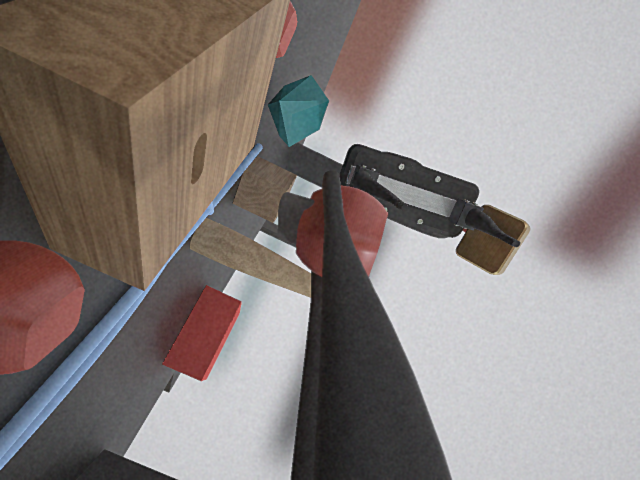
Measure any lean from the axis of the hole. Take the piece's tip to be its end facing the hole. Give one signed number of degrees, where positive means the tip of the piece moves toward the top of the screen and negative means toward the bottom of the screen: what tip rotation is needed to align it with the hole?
9
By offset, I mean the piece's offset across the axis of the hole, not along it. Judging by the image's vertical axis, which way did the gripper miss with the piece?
Down
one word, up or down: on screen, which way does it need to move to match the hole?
up
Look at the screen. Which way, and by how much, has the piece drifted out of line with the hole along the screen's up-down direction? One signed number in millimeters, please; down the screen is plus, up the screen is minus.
+4.4 mm
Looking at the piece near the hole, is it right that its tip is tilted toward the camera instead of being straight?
No
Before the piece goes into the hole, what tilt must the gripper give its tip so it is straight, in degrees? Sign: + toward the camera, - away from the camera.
+10°
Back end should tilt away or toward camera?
away
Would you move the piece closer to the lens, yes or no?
No
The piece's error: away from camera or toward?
Toward the camera.
